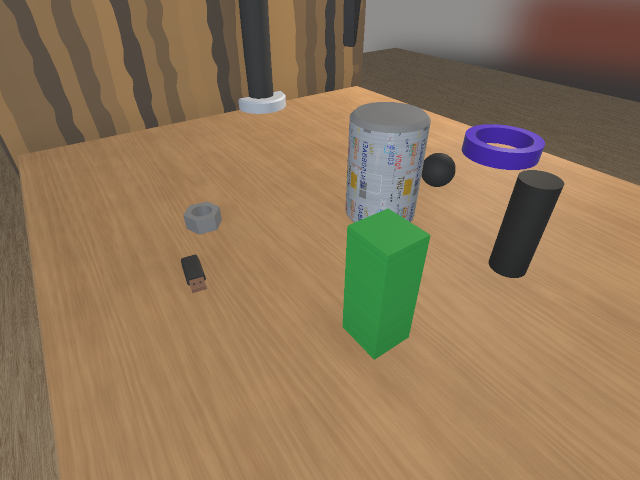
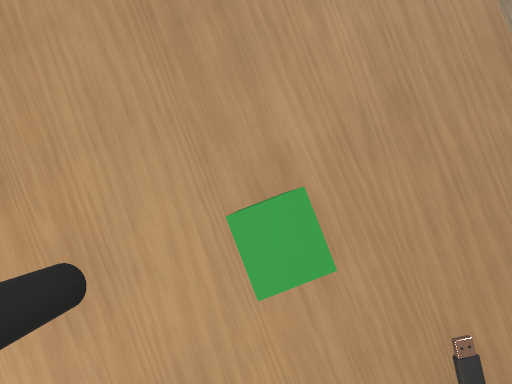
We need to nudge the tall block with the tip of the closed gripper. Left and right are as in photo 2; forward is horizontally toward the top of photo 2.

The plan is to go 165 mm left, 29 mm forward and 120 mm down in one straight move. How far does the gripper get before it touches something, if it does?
About 167 mm
